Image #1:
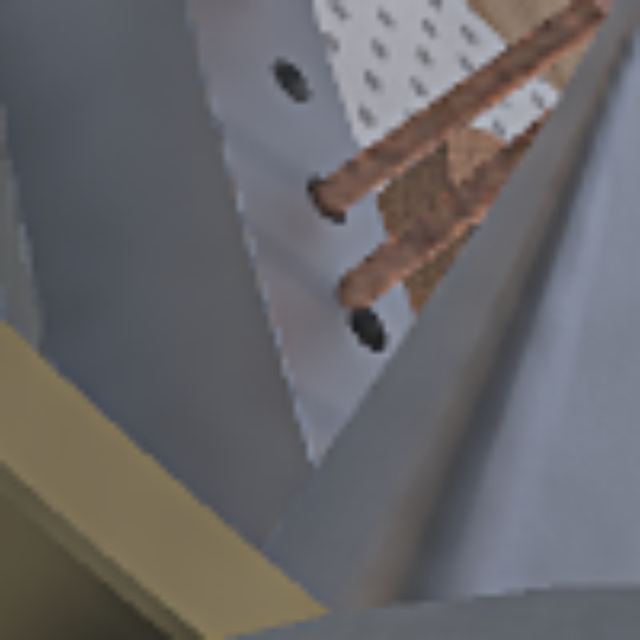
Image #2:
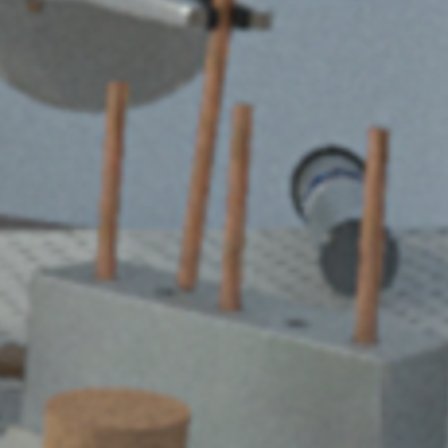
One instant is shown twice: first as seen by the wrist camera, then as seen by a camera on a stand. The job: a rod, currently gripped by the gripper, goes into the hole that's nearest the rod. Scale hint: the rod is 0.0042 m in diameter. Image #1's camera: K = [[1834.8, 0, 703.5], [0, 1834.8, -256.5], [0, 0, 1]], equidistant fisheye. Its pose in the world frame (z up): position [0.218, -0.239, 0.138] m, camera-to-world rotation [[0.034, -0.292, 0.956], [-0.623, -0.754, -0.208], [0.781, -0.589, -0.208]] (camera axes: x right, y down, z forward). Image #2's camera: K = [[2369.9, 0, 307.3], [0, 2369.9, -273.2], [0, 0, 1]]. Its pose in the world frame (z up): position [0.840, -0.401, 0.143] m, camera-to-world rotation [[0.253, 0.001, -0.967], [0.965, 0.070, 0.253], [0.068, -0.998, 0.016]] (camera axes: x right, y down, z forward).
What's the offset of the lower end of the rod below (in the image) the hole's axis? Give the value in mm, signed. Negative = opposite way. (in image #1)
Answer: -3.7
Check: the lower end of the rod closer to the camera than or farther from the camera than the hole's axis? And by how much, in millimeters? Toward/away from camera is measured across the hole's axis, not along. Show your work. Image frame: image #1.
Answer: Image #1: leading end at [342, 301], hole at [367, 327]
Image #2: leading end at [185, 291], hole at [166, 292]
Let g be the gap along the axis, d the offset away from image #1's camera, and s the offset downward in image #1
s ≈ -3.7 mm
In image #1 it looks -0.7 mm out along the axis: 0.86 g + 0.52 d + 0.01 s = -0.7
In image #2 it looks 0.4 mm out along the axis: 0.98 g - 0.22 d + 0.03 s = 0.4
Solving: g = 0.2 mm, d = -1.6 mm
Final answer: closer, 1.6 mm
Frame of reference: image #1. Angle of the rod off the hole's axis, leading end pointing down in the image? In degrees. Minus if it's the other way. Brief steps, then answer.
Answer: Leading end at [342, 301]
20 mm back along its center line: [478, 193]
If it were straight, that would be at [483, 207]
The difference has a component of 14.9 px up in the image
At about 9.93 px/mm, that's 14.9 / 9.93 = 1.5 mm
Its back end leans asin(1.5 / 20) = 4° that way, so its leading end points down in the image
Final answer: 4
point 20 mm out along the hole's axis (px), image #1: [508, 234]
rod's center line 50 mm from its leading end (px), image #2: [219, 45]
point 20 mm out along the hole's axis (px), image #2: [173, 192]
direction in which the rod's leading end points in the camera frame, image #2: [-0.14, 0.99, 0.04]
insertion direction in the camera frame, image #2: [-0.07, 1.00, -0.02]
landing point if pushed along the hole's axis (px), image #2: [185, 292]
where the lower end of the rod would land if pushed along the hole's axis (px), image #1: [341, 302]
